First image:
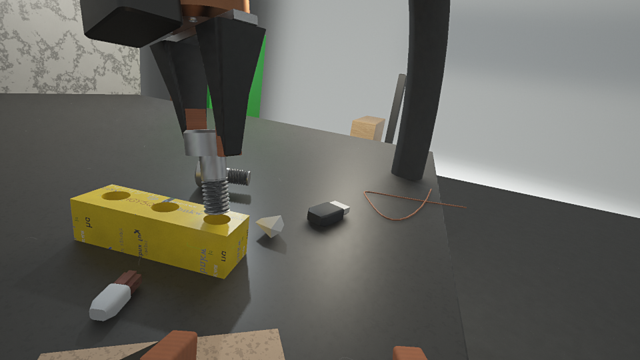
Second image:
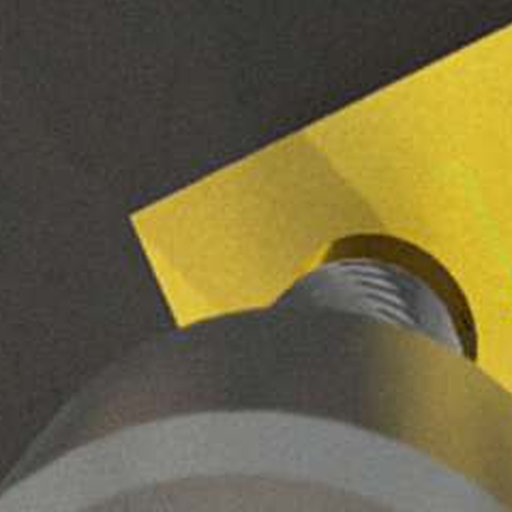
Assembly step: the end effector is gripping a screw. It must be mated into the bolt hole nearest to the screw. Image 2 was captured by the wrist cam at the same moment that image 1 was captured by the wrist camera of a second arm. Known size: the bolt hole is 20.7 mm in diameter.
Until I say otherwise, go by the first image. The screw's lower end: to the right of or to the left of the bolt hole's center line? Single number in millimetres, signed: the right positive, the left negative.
-0.1
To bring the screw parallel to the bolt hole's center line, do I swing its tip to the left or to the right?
left
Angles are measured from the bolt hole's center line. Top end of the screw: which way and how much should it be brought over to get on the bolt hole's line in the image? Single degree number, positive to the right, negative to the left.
7°
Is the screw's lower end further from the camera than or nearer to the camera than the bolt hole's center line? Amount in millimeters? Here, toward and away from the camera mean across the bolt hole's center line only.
further, 0.1 mm
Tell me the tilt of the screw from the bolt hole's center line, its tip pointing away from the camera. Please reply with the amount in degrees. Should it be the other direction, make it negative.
-10
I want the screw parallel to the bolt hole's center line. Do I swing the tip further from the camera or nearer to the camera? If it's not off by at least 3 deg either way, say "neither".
further
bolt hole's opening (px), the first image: (217, 219)
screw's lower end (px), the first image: (217, 211)
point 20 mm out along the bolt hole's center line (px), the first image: (218, 195)
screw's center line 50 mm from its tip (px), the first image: (212, 147)
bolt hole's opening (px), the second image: (376, 337)
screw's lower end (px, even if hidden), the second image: (359, 359)
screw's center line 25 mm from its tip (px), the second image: (331, 476)
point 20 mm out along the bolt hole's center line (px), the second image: (310, 415)
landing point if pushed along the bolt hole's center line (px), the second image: (377, 337)
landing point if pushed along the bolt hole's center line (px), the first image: (217, 219)
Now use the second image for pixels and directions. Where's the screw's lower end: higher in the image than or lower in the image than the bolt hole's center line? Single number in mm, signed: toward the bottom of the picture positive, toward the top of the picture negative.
0.0
